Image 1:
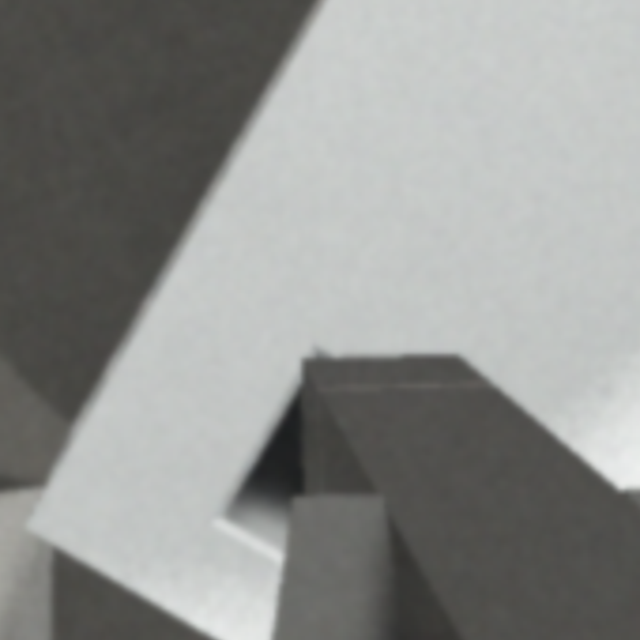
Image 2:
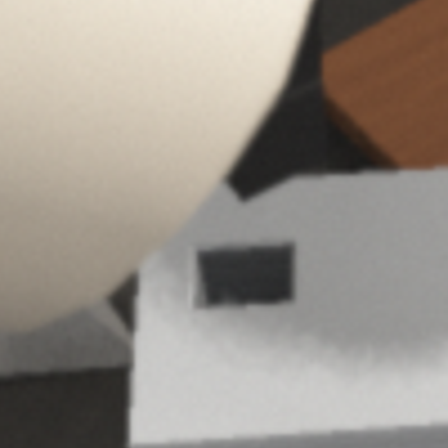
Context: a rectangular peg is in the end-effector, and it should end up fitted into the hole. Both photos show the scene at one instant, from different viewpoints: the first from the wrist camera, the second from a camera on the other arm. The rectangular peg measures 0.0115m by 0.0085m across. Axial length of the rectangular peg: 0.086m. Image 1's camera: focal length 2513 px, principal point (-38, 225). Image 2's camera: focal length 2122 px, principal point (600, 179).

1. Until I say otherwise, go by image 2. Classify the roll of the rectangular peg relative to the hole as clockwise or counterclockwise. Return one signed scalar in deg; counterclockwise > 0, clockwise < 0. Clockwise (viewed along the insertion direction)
+32
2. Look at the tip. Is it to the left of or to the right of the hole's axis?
right
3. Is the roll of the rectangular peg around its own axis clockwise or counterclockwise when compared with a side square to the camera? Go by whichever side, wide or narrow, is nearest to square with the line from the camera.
counterclockwise
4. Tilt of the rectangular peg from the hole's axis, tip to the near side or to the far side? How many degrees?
2 deg to the far side
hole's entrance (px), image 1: (331, 474)
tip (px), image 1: (382, 460)
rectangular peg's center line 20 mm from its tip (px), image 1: (421, 522)
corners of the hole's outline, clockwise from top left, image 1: (316, 355), (444, 427), (346, 591), (220, 519)
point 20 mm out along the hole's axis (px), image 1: (339, 540)
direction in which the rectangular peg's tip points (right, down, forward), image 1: [0.07, -0.05, 1.00]
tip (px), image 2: (266, 158)
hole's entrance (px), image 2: (242, 274)
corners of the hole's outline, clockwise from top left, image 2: (194, 248), (291, 242), (291, 300), (192, 306)
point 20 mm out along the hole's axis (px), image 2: (222, 172)
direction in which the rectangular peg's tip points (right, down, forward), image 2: [-0.07, 0.62, 0.78]
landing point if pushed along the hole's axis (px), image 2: (285, 268)
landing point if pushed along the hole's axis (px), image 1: (367, 399)
